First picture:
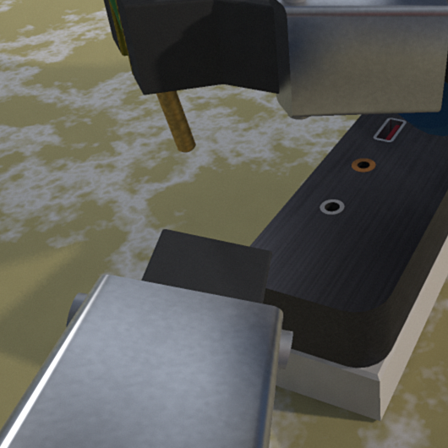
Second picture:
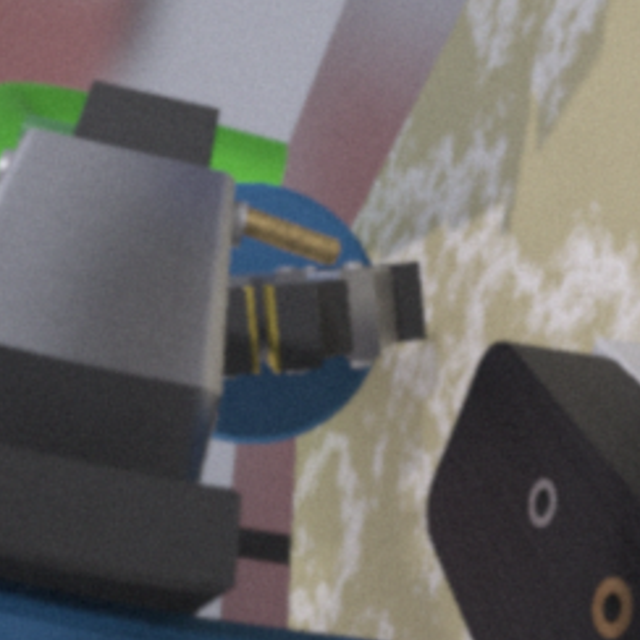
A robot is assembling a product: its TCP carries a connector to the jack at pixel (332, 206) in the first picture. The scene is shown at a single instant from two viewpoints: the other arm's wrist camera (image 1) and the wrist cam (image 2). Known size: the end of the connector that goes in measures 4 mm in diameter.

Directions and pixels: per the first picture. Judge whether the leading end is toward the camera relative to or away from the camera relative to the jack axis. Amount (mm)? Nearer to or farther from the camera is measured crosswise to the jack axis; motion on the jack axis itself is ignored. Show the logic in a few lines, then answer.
The first picture: leading end at (187, 149), jack at (332, 206)
The second picture: leading end at (336, 254), jack at (542, 502)
Let g be the gap along the axis, d the offset away from the first picture's camera, and s the offset to the right in the first picture
s ≈ -32.0 mm
In the first picture it looks 15.1 mm out along the axis: 0.79 g + 0.61 d + 0.07 s = 15.1
In the second picture it looks 31.4 mm out along the axis: 0.86 g - 0.51 d - 0.01 s = 31.4
Solving: g = 30.0 mm, d = -10.4 mm
Answer: toward, 10.4 mm
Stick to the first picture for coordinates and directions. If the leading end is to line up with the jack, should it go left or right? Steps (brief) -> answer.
Leading end at (187, 149), jack at (332, 206)
Gap along the axis ≈ 30.1 mm
Pushed straight in, it lands at (212, 250)
Its miss has a component of 124.9 px left
Scale that way ≈ 3.9 px/mm
Offset = 124.9 / 3.9 = 32.0 mm
Answer: right
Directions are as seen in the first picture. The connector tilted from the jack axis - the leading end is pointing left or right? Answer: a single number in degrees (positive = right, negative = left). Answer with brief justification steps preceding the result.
Leading end at (187, 149)
10 mm back along its center line: (172, 109)
If it were straight, that would be at (178, 109)
The difference has a component of 5.4 px left
At about 4.97 px/mm, that's 5.4 / 4.97 = 1.1 mm
Its tail end leans asin(1.1 / 10) = 6° that way, so its leading end points right
Answer: +6
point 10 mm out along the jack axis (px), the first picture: (329, 177)
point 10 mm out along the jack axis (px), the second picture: (474, 498)
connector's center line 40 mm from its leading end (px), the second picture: (70, 150)
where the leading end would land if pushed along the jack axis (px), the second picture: (523, 294)
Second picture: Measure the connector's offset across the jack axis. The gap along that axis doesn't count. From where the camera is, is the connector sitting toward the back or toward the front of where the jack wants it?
back
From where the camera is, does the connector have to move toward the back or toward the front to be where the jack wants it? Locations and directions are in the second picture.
front
